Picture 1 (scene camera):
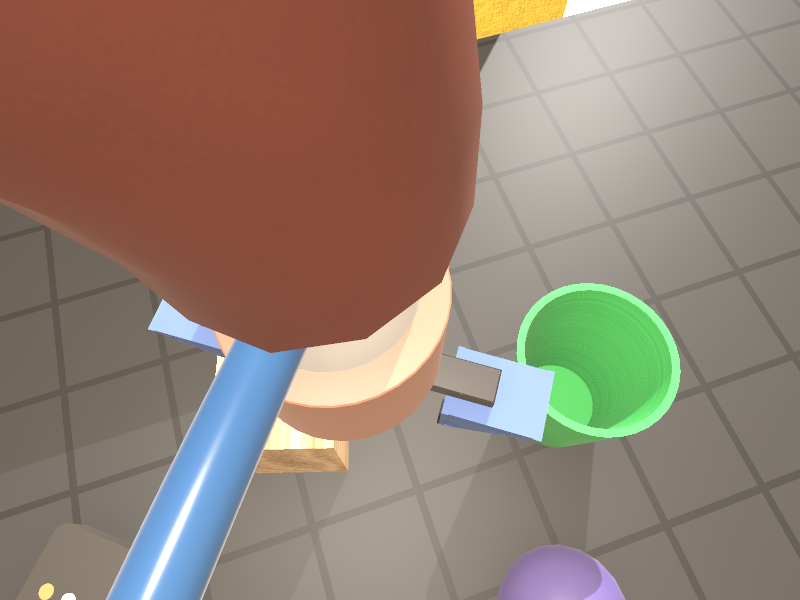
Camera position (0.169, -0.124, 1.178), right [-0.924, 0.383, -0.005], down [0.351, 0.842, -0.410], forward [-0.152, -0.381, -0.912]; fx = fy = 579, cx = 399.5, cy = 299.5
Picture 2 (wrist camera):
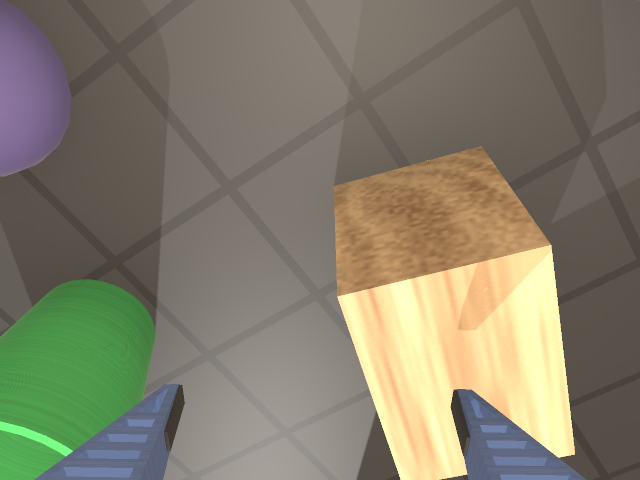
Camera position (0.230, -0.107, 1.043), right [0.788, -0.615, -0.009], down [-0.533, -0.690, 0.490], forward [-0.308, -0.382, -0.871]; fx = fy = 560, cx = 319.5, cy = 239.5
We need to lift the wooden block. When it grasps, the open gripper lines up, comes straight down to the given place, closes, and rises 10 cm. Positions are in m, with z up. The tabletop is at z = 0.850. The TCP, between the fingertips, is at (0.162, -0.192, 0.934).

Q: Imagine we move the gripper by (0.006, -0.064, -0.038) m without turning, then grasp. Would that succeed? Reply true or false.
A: false

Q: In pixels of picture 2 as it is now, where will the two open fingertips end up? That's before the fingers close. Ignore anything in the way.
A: (342, 413) and (537, 416)
